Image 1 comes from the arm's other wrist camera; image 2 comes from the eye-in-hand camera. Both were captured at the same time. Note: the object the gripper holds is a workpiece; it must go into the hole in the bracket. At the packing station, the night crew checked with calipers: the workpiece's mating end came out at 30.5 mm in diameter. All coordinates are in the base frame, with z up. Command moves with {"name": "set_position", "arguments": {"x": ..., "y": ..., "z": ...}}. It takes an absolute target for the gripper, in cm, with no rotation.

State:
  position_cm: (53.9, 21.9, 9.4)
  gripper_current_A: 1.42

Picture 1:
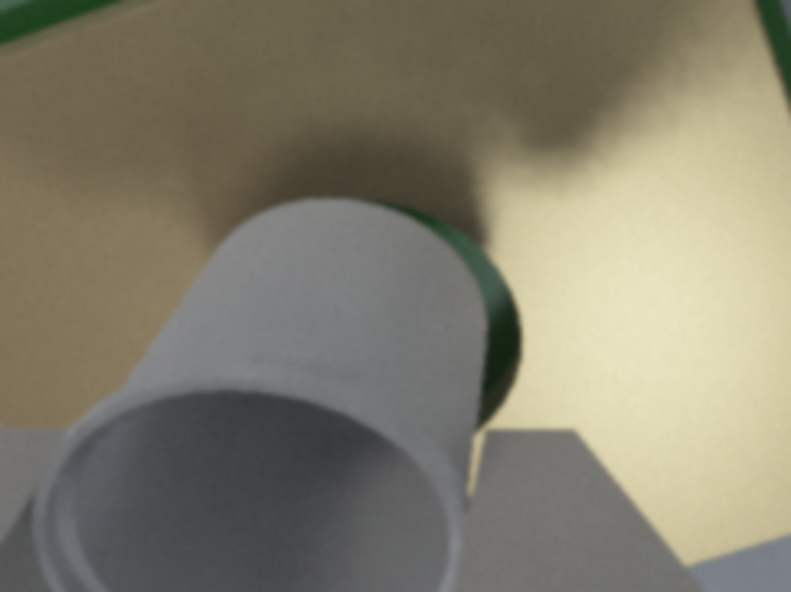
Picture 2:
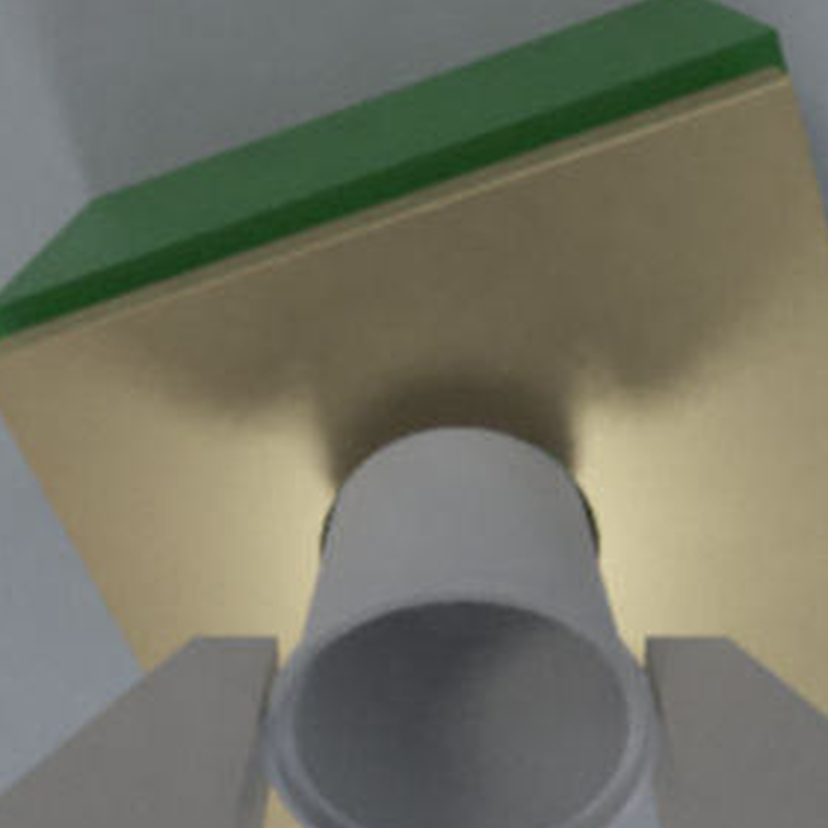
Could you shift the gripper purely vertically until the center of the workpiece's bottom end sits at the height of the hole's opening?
{"name": "set_position", "arguments": {"x": 53.9, "y": 21.9, "z": 8.6}}
